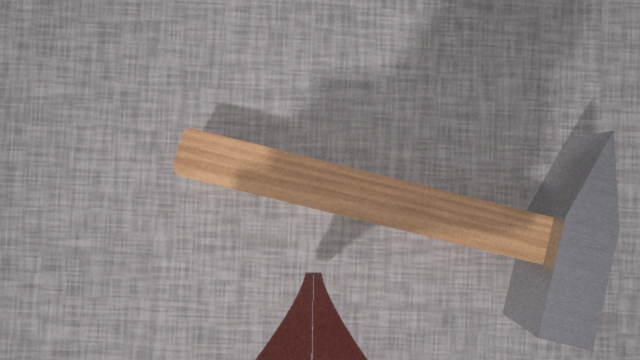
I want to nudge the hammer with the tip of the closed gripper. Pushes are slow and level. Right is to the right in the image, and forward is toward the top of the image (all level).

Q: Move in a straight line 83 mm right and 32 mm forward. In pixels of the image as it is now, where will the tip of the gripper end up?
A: [495, 203]

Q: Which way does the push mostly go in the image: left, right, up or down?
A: right

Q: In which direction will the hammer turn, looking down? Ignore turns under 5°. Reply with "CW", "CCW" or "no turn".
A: CW

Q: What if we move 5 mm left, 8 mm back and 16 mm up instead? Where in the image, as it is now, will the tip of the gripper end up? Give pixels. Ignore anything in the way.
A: [300, 308]

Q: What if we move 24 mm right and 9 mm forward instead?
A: [366, 255]

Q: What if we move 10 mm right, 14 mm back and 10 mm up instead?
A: [338, 317]

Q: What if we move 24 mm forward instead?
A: [313, 222]

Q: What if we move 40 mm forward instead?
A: [313, 187]
